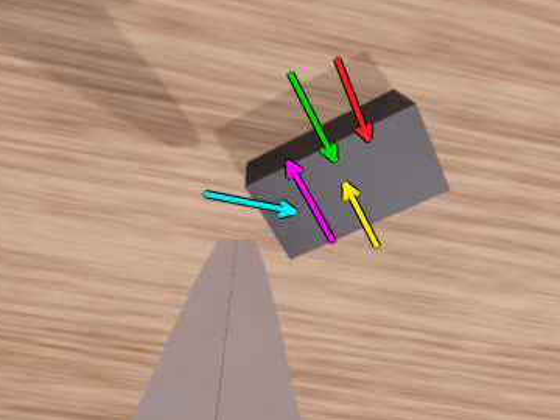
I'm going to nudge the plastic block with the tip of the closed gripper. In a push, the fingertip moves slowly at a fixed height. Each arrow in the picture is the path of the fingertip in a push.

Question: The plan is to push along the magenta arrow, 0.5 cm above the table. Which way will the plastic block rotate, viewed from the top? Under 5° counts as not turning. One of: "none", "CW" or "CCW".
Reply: CW
